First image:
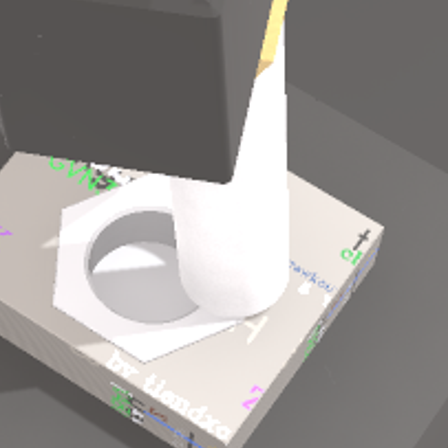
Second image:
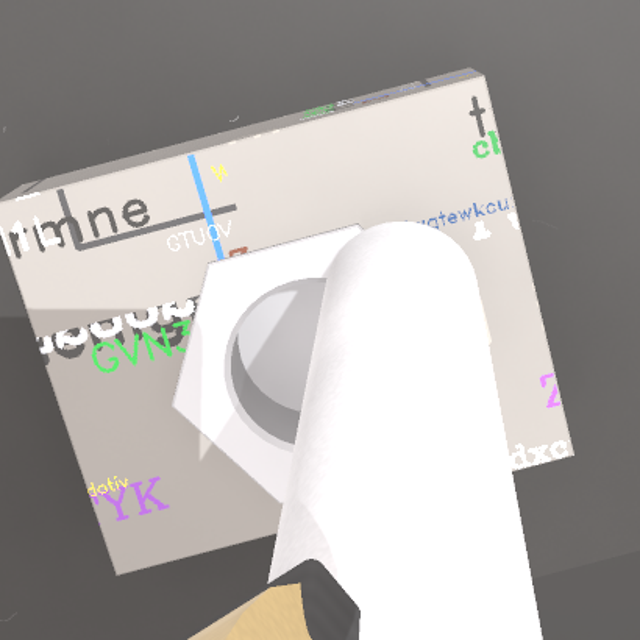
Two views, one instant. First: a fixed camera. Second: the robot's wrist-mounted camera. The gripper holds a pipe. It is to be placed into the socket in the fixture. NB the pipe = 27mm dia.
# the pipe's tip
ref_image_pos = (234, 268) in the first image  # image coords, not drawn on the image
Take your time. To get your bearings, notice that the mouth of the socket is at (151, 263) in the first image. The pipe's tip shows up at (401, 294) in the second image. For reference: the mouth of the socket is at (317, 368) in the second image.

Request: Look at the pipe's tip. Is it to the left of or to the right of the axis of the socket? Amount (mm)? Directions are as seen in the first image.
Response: 20 mm right

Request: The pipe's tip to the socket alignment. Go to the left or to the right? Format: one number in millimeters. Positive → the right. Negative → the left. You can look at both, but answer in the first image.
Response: -20

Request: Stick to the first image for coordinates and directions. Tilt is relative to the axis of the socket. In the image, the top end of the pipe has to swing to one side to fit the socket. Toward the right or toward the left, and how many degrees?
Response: Toward the right, 6.3°

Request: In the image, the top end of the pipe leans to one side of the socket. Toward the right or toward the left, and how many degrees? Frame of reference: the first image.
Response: Toward the left, 6.3°

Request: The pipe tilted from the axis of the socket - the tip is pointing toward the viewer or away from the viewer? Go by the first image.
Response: Away

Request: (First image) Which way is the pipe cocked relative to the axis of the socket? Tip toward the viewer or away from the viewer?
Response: Away
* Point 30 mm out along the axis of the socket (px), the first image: (158, 205)
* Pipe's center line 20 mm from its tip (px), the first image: (231, 231)
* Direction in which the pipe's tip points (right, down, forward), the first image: [0.14, 0.49, 0.86]
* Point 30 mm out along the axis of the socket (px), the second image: (316, 432)
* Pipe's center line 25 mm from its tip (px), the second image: (401, 351)
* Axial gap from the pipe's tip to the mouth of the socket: 2 mm
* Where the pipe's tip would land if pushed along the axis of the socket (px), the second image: (400, 291)
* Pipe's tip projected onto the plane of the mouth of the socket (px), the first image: (233, 272)

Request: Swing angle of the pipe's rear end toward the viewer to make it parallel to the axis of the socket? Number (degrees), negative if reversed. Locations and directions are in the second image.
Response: 4.9

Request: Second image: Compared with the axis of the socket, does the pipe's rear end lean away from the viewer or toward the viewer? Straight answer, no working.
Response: Away
